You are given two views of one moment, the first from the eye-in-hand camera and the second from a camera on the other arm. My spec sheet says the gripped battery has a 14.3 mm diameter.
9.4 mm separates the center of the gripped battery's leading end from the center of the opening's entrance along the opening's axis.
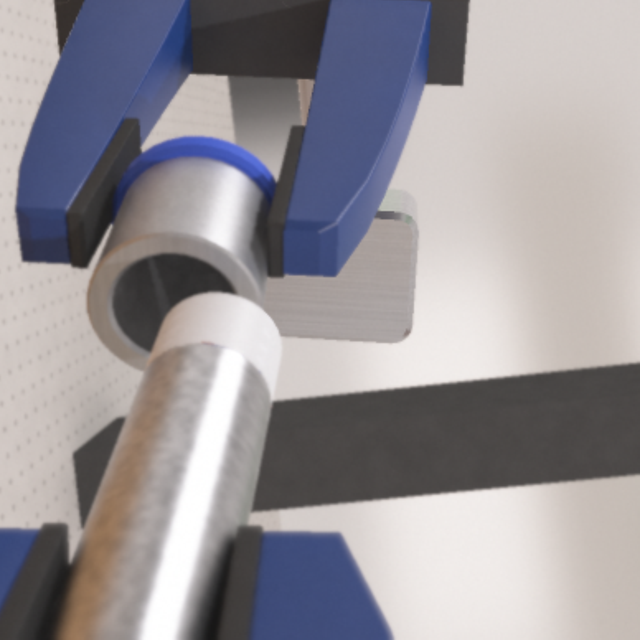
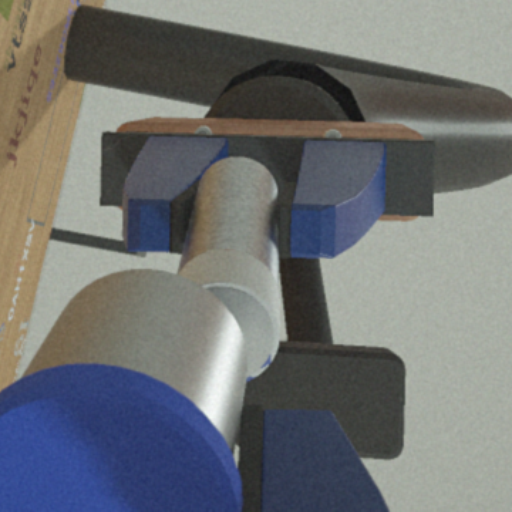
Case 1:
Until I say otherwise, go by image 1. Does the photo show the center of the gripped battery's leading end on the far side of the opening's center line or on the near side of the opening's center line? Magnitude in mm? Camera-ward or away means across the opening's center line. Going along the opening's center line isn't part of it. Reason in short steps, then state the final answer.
Image 1: tip at (221, 342), opening at (174, 309)
Image 2: tip at (221, 336), opening at (149, 358)
Let g be the gap along the axis, d the offset away from image 1's camera, and s the offset to the right in image 1
s ≈ 6.4 mm
In image 1 it looks 2.4 mm out along the axis: 0.58 g + 0.81 d - 0.03 s = 2.4
In image 2 it looks 7.3 mm across the axis (right is positive): -0.54 d + 0.84 s = 7.3
Solving: g = 9.4 mm, d = -3.6 mm
=> 3.6 mm to the near side
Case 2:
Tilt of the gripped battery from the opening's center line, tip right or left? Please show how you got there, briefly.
Tip at (221, 342)
30 mm back along its center line: (164, 542)
If it were straight, that would be at (184, 542)
The difference has a component of 19.6 px left
At about 11.13 px/mm, that's 19.6 / 11.13 = 1.8 mm
Its tail end leans asin(1.8 / 30) = 3° that way, so its tip points right
=> right
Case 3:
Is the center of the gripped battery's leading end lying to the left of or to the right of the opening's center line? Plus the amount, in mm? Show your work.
Tip at (221, 342), opening at (174, 309)
Gap along the axis ≈ 9.4 mm
Pushed straight in, it lands at (229, 297)
Its miss has a component of 51.2 px right
Scale that way ≈ 8.01 px/mm
Offset = 51.2 / 8.01 = 6.4 mm
=> 6.4 mm right
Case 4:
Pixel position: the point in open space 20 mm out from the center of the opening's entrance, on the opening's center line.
(146, 415)
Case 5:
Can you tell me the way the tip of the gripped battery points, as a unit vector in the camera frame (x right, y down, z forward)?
[0.04, -0.42, 0.90]
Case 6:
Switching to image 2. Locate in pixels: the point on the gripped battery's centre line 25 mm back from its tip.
(231, 252)
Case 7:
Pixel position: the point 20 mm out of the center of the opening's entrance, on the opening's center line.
(178, 280)
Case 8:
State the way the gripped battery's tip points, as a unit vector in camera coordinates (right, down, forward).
[0.00, 0.22, -0.97]
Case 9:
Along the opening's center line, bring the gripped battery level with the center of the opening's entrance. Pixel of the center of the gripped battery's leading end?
(211, 377)
